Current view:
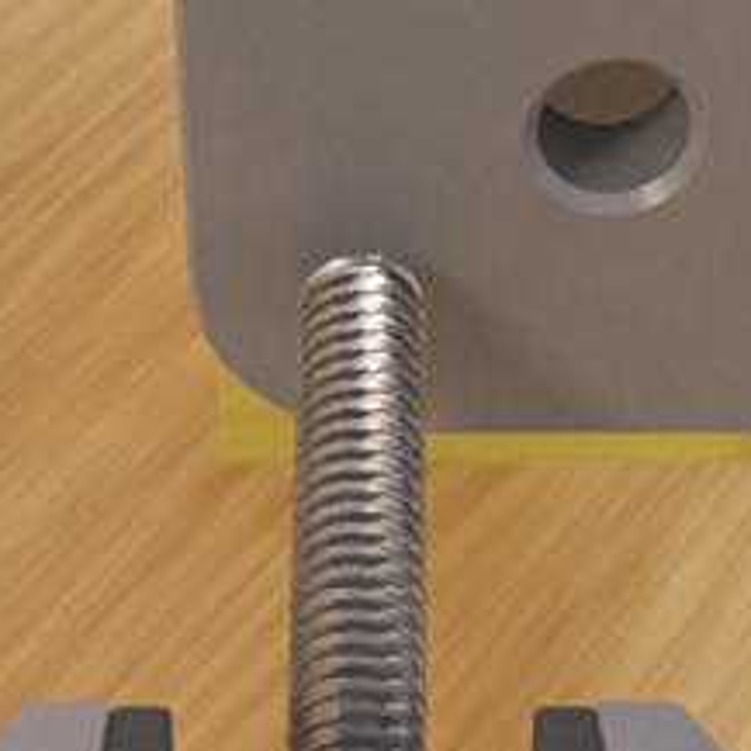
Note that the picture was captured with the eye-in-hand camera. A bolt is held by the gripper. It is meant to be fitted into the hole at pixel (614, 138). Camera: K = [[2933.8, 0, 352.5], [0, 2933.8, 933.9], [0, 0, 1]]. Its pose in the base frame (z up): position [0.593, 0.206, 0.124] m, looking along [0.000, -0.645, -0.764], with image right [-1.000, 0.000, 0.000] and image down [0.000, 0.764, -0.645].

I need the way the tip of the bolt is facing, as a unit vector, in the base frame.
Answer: [-0.01, -0.99, 0.11]
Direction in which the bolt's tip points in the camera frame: [0.01, -0.83, 0.56]
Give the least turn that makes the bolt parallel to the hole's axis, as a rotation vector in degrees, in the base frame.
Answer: [6, 0, 1]
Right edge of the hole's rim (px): (692, 133)
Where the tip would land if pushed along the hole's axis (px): (361, 279)
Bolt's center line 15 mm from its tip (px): (358, 539)
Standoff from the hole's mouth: 1.3 mm
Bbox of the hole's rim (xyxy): [537, 71, 692, 202]
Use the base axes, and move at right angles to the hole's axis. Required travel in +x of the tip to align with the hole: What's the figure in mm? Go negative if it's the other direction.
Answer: -11.4
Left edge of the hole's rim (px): (537, 143)
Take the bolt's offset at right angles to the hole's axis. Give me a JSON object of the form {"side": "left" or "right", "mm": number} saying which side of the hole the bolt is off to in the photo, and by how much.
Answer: {"side": "left", "mm": 11.9}
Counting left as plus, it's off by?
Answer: 11.9 mm
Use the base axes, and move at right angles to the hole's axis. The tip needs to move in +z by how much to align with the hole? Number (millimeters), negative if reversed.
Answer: 7.8
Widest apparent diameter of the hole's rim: 156 px
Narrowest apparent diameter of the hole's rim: 130 px
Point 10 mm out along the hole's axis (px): (628, 275)
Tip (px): (361, 296)
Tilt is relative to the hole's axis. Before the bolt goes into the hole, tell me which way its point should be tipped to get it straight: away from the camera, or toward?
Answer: Away
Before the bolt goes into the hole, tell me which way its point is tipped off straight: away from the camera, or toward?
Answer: Toward
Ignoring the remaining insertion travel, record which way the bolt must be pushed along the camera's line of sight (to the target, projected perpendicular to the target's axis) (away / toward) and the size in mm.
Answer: Toward, 6.9 mm
